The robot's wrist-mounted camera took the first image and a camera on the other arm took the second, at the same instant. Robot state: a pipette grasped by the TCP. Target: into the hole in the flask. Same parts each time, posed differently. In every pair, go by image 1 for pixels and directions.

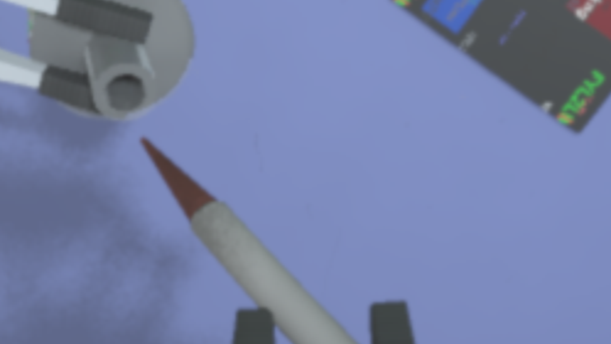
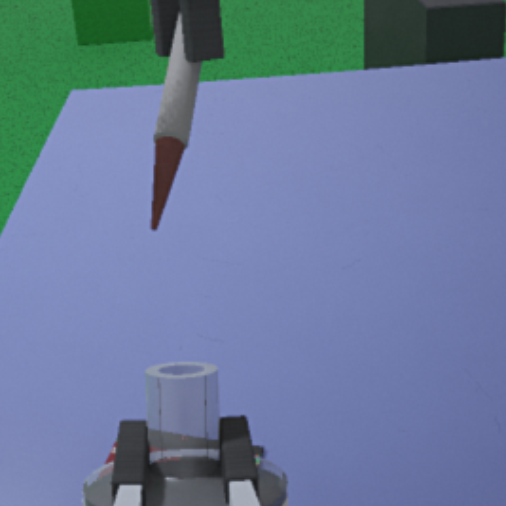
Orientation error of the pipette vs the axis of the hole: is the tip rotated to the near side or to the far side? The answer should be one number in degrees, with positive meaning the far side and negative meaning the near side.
-24

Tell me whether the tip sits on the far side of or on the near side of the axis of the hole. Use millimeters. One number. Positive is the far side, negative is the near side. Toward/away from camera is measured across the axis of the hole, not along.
-5.6
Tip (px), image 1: x=142, y=139

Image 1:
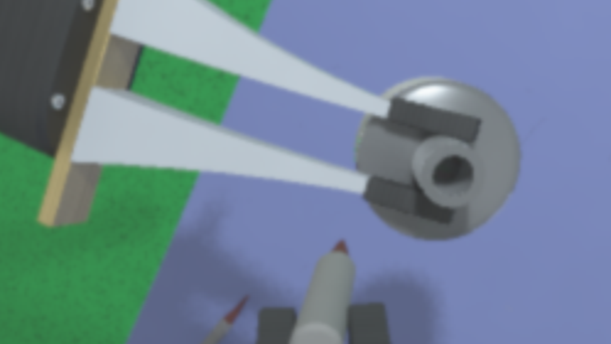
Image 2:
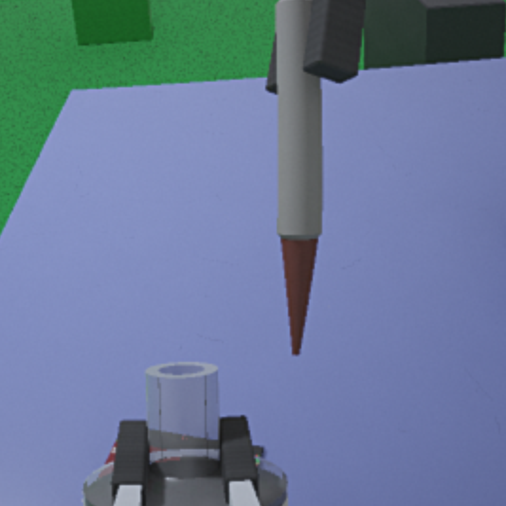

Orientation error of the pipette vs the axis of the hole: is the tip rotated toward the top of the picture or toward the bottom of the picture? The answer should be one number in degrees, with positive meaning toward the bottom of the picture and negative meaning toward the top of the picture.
-2

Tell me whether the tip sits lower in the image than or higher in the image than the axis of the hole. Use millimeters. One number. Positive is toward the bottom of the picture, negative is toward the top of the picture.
16.1
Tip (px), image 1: x=342, y=242

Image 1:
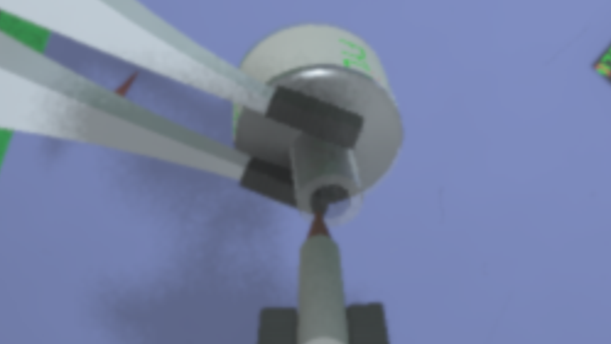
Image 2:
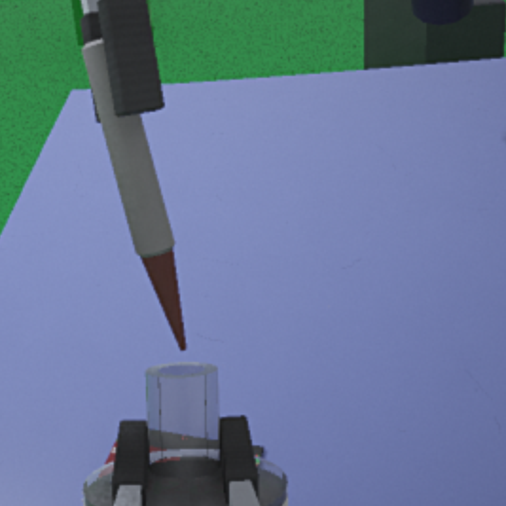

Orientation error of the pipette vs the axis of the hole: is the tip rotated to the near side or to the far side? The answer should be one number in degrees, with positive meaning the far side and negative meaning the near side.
15

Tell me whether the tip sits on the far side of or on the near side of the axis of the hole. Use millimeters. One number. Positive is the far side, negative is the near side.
-1.1
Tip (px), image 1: x=317, y=213

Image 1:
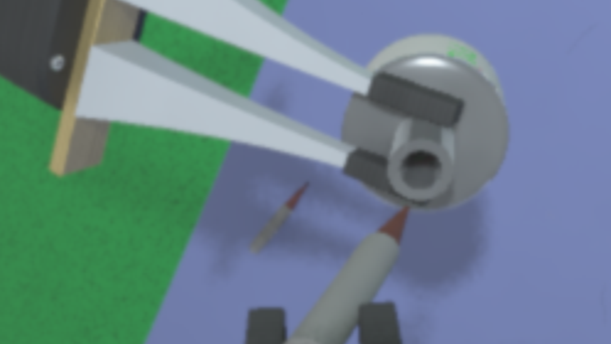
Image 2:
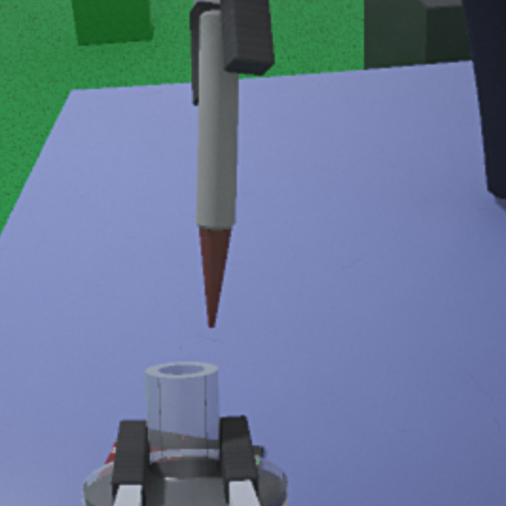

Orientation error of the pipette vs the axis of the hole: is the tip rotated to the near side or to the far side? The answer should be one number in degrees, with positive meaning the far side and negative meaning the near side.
-2

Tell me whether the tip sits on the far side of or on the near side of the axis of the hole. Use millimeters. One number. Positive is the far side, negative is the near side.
7.3
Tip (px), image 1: x=406, y=208
